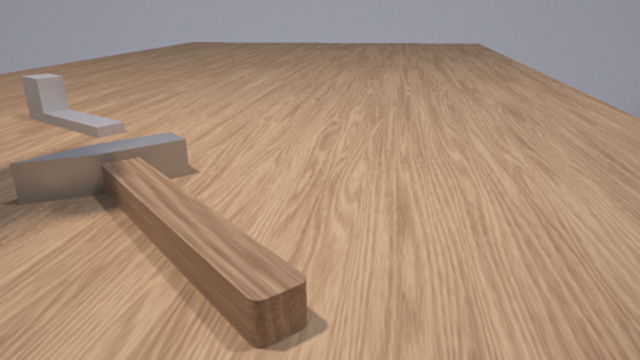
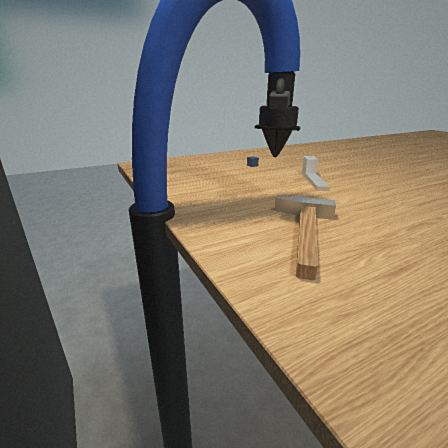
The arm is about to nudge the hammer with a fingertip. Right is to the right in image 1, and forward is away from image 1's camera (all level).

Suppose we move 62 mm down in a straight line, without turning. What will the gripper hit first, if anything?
Nothing
